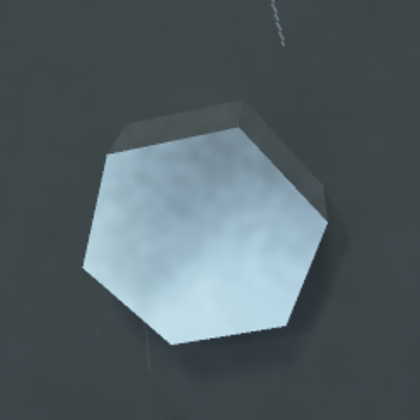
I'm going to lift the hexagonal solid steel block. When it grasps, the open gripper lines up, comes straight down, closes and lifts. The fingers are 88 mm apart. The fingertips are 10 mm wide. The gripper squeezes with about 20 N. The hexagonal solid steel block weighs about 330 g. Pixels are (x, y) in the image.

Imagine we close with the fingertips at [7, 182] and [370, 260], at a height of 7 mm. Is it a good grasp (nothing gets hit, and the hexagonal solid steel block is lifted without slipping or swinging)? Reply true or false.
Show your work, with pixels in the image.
Way in: clear.
The fingers overlap it by 13 mm from their tips.
Width at the pads: 49 mm
Once gripped, the pads press on it about 5° from head-on.
Weight: about 330 g
Center of mass: [206, 225], 1 mm horizontally from the middle of where it's gripped
The pads can hold that.
Answer: true
